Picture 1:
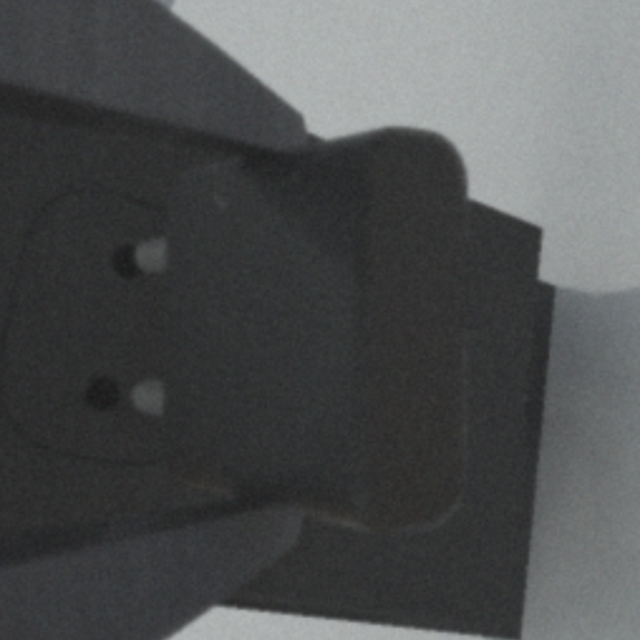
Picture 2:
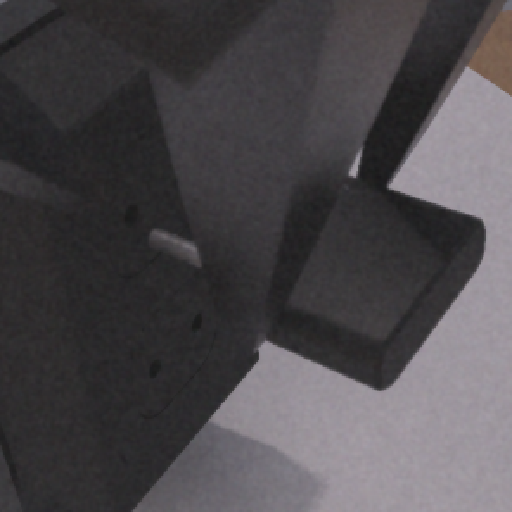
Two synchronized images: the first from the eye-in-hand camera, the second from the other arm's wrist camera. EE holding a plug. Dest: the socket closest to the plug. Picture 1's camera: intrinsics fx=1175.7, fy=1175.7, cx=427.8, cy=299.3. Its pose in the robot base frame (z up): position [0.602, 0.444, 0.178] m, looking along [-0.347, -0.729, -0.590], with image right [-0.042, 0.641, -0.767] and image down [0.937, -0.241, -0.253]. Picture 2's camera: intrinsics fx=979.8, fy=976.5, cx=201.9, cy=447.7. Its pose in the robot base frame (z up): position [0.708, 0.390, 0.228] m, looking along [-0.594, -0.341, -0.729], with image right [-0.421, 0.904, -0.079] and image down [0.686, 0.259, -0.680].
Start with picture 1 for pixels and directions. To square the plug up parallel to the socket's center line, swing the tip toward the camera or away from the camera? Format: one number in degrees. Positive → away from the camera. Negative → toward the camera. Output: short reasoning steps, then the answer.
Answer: If it were straight, the plug would be seen about 27° from end-on
It's seen about 24° from end-on
Its rear end leans 27 - 24 = 3° toward the camera, so its tip points away from the camera
So: -3

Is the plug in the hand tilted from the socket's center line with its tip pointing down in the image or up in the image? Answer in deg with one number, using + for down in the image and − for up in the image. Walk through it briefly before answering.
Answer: Tip at (147, 326)
50 mm back along its center line: (353, 329)
If it were straight, that would be at (363, 275)
The difference has a component of 49.4 px down in the image
At about 9.71 px/mm, that's 49.4 / 9.71 = 5.1 mm
Its rear end leans asin(5.1 / 50) = 6° that way, so its tip points up in the image
So: -6

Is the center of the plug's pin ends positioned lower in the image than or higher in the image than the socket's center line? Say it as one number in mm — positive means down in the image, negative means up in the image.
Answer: 0.9

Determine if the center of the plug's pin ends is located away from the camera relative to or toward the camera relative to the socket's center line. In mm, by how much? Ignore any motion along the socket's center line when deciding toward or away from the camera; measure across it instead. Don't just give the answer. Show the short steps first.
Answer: Picture 1: tip at (147, 326), socket at (116, 327)
Picture 2: tip at (180, 207), socket at (156, 193)
Let g be the gap along the axis, d the offset away from picture 1's camera, and s the offset downward in picture 1
s ≈ 0.9 mm
In picture 1 it looks 4.0 mm out along the axis: 0.43 g + 0.91 d - 0.01 s = 4.0
In picture 2 it looks 5.7 mm out along the axis: 0.85 g + 0.47 d - 0.22 s = 5.7
Solving: g = 6.1 mm, d = 1.5 mm
So: away, 1.5 mm

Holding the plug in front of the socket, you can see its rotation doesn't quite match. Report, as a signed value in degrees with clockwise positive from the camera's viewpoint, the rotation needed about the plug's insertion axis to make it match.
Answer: +13 degrees

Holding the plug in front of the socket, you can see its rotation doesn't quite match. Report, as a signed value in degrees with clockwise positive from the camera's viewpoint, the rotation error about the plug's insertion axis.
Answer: -13 degrees
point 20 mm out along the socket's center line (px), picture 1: (183, 310)
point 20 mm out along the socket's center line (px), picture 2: (236, 215)
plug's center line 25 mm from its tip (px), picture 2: (276, 244)
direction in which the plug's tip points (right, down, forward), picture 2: [-0.78, -0.41, 0.47]
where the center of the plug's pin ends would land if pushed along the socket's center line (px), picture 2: (157, 200)
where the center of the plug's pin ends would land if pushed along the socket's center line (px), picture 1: (128, 330)
